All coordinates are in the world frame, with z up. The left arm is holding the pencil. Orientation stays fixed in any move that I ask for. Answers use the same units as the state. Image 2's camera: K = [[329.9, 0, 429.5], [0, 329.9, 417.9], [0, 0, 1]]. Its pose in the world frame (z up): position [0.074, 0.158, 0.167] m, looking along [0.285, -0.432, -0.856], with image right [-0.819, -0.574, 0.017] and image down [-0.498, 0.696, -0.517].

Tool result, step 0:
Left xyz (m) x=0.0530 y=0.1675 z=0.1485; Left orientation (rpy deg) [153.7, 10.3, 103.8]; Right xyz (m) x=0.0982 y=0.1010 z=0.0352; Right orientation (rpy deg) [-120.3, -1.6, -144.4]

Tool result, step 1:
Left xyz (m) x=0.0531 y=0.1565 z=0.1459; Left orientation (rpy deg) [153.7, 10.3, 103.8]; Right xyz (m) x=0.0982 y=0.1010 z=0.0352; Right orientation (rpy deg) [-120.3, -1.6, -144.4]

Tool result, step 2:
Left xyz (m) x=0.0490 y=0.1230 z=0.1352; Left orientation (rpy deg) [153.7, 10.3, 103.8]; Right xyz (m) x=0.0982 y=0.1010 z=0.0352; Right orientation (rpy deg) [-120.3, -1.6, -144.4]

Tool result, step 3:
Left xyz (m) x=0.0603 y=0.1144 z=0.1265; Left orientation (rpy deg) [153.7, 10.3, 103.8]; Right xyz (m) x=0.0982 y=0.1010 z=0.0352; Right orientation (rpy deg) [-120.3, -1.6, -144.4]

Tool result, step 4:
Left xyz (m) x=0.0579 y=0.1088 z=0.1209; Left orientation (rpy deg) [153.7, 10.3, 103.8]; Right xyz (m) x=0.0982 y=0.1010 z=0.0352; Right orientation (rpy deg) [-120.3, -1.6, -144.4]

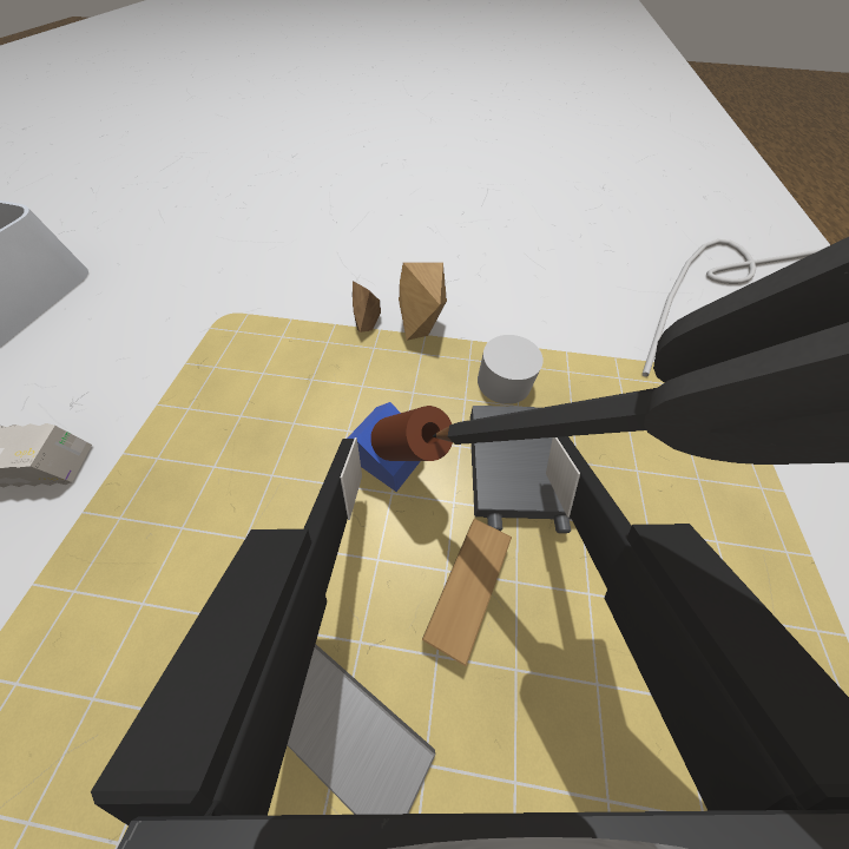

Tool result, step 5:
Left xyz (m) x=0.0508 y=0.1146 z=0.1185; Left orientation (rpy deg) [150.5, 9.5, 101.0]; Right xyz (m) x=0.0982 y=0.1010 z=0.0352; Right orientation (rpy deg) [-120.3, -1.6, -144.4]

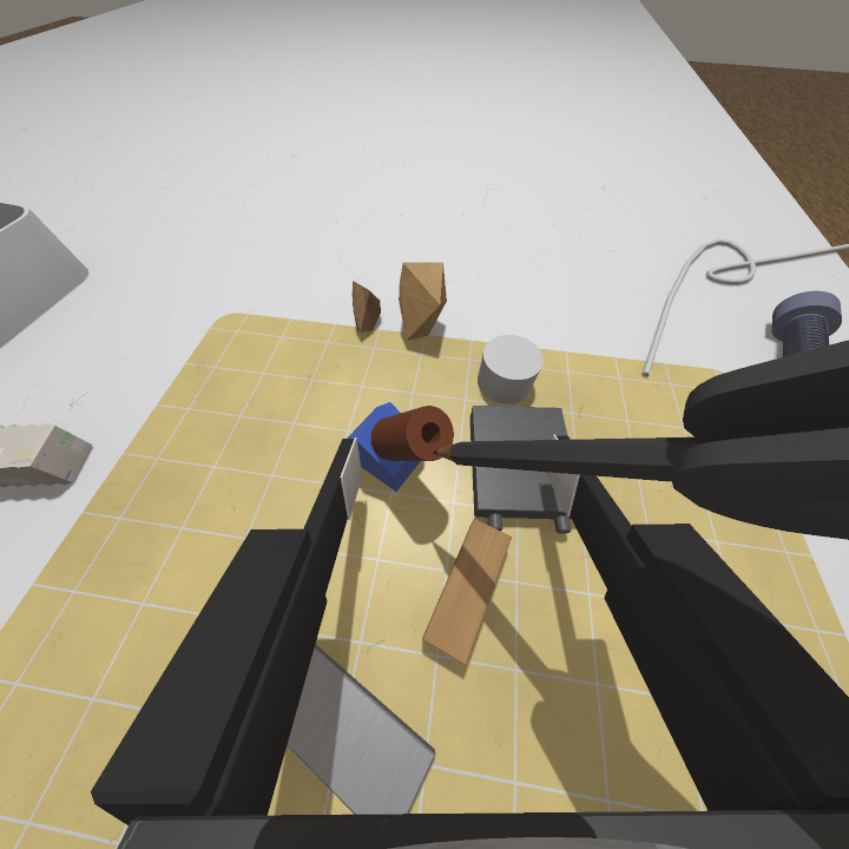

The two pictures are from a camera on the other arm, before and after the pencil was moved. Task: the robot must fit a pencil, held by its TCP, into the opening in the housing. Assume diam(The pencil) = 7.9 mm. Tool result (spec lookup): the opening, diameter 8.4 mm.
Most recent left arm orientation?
[150.5, 9.5, 101.0]
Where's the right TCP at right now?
x=0.0982 y=0.1010 z=0.0352
